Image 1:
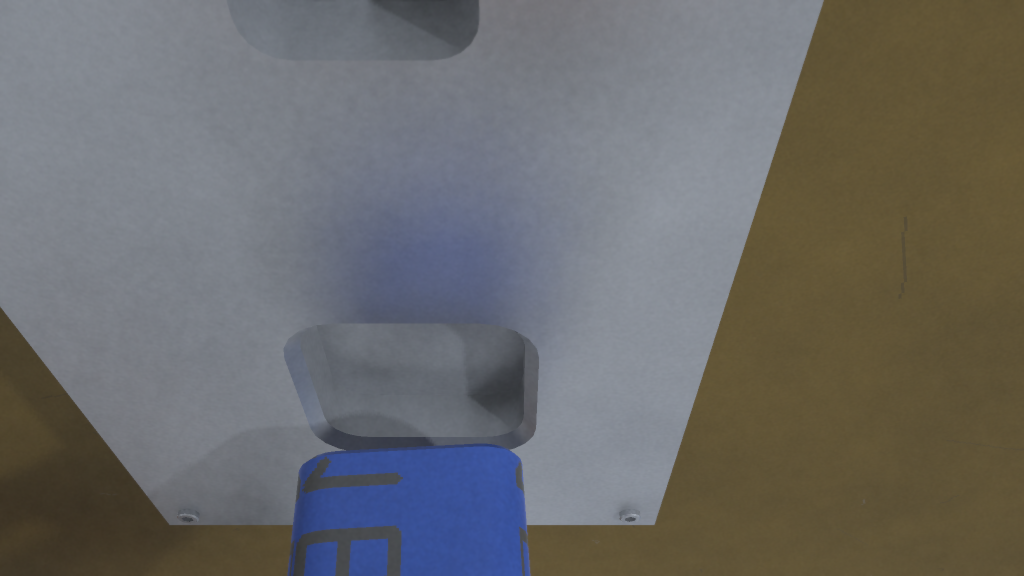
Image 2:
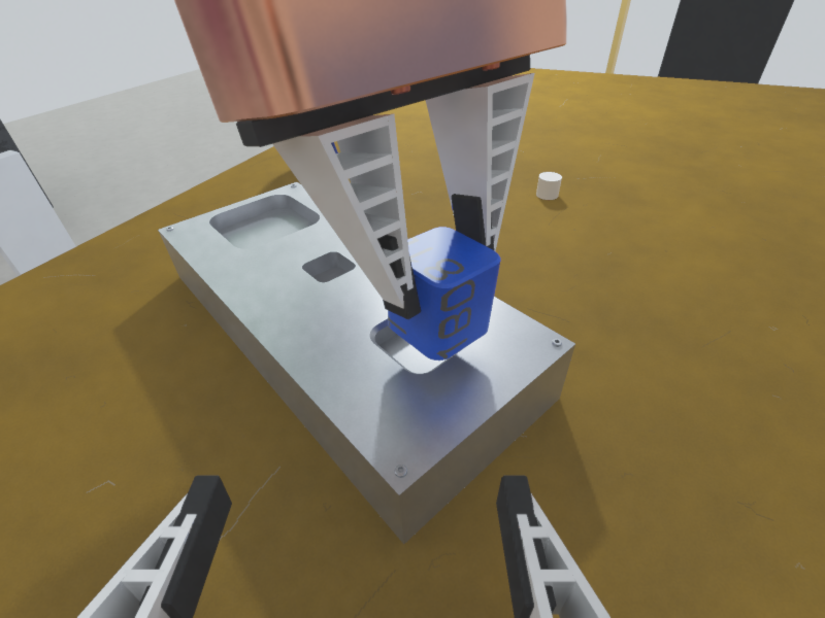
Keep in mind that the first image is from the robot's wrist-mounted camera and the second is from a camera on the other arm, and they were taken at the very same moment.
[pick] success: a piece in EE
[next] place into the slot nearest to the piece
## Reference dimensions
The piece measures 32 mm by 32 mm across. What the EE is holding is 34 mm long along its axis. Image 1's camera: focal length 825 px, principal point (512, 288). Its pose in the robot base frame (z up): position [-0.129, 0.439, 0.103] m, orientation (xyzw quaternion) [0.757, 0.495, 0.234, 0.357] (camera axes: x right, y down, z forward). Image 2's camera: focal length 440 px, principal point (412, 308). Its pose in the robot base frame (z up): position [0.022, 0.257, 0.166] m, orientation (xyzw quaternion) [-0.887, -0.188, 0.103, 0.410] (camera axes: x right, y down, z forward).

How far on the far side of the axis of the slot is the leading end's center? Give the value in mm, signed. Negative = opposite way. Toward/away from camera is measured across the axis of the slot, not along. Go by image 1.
10
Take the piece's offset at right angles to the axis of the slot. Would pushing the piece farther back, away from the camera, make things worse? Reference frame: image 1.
Yes
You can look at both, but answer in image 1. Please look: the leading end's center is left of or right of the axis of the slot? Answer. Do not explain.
Right
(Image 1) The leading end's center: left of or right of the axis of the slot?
Right
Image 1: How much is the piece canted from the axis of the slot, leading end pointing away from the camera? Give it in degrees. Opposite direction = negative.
-0.6
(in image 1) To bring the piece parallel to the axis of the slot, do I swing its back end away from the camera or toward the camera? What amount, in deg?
Toward, 0.6°
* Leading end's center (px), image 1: (417, 492)
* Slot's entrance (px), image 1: (417, 395)
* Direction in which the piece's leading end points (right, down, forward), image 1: [-0.06, -0.78, 0.62]
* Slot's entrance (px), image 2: (421, 334)
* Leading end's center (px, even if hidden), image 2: (437, 326)
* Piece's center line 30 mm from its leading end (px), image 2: (443, 263)
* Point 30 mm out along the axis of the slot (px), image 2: (420, 278)
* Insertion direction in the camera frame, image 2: [0.03, 0.77, 0.64]
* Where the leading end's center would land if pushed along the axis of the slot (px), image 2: (437, 346)
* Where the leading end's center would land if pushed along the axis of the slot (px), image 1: (422, 428)
